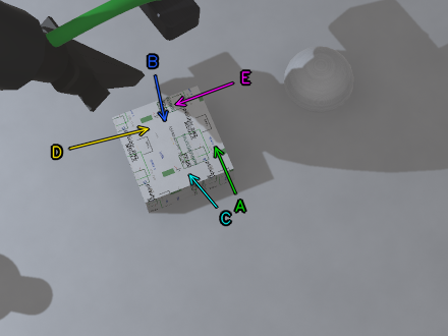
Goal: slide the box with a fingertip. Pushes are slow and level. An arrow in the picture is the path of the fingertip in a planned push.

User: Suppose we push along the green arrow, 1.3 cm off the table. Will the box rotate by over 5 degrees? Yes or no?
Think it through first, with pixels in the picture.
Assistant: The push goes from [235, 193] to [215, 147].
In the picture, it goes mostly up.
The center of mass is at [173, 148].
The push's line passes right of the center of mass.
Pushing up, right of the center of mass, turns it counterclockwise.
Answer: Yes
